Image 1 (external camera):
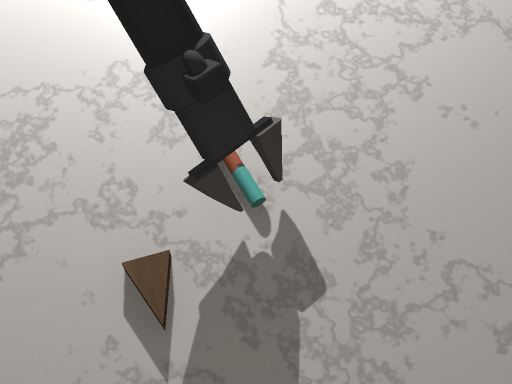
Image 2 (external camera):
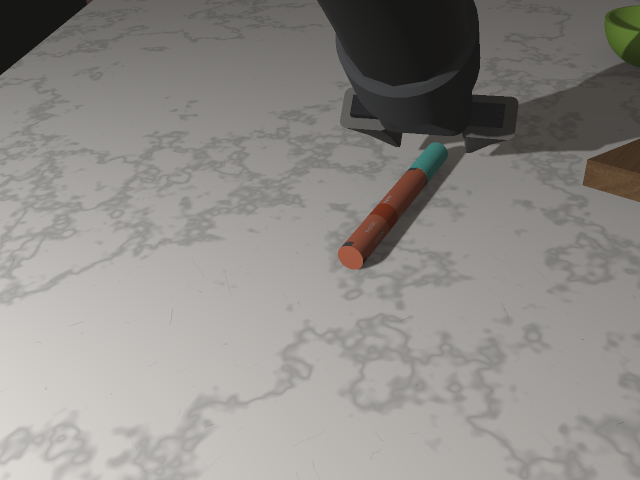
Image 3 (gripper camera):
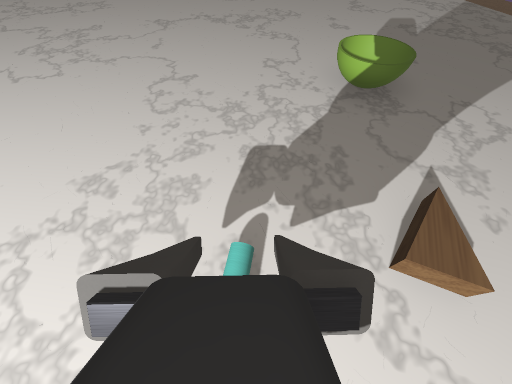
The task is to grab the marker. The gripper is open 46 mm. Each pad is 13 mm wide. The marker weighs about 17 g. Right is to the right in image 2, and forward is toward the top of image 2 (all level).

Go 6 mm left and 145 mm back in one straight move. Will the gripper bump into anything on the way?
Yes.
